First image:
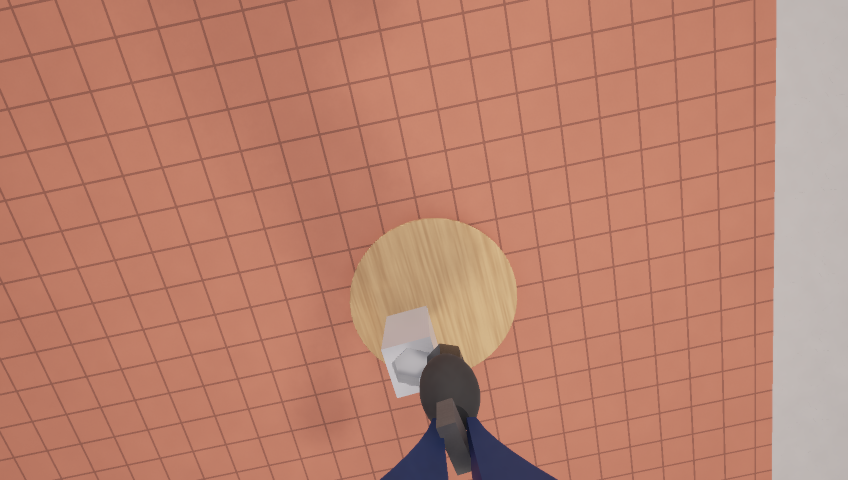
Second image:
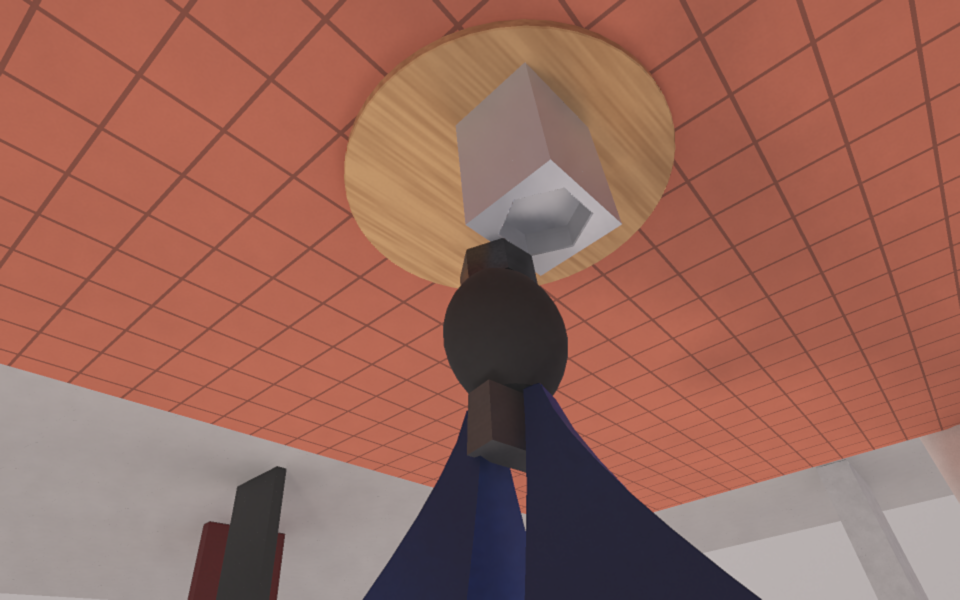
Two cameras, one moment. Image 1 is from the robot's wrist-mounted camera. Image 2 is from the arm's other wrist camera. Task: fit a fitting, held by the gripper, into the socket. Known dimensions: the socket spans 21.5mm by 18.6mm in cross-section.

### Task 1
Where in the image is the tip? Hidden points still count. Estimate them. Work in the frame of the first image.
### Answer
(445, 358)

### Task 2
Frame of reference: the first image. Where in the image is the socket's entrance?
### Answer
(413, 367)

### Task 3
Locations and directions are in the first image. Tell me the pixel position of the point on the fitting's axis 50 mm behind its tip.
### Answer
(456, 447)

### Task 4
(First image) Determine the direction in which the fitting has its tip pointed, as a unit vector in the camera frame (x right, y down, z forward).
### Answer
[-0.01, -0.26, 0.97]

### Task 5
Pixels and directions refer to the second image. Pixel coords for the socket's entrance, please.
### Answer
(545, 224)

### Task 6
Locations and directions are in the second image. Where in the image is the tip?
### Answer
(494, 264)

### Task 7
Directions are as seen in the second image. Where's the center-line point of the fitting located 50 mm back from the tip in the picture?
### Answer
(523, 457)

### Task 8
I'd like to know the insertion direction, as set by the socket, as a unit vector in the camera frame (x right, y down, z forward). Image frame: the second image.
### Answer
[-0.09, -0.79, 0.61]

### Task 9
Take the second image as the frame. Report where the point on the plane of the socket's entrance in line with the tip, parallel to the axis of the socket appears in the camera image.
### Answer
(494, 262)

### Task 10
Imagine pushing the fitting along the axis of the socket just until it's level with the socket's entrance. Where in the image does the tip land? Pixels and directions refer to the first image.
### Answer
(445, 357)

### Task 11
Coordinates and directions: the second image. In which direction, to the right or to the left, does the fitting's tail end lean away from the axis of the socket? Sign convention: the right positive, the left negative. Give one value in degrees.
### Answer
1

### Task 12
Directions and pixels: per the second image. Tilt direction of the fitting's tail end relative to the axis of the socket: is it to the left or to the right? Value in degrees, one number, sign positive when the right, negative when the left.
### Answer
1

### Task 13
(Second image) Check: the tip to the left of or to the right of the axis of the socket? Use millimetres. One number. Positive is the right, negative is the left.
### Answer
-13.3

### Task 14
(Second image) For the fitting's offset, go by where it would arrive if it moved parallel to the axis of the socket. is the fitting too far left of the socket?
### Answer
yes

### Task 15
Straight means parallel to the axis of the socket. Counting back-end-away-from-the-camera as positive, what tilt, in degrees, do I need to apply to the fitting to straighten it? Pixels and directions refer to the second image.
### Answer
4 degrees

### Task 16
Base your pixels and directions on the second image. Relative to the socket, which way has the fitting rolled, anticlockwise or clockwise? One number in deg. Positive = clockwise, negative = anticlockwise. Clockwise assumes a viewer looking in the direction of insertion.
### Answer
-5

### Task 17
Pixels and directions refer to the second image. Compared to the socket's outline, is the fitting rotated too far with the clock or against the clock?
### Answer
against

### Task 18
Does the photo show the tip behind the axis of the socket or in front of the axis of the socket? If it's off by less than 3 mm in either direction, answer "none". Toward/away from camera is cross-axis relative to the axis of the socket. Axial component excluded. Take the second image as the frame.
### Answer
behind

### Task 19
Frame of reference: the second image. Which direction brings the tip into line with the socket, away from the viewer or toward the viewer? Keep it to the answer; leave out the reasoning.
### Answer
toward

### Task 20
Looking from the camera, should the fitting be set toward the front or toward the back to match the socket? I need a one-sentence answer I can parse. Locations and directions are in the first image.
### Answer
It should be set toward the back.

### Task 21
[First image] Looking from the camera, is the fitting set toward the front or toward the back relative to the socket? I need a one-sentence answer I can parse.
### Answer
It is set toward the front.
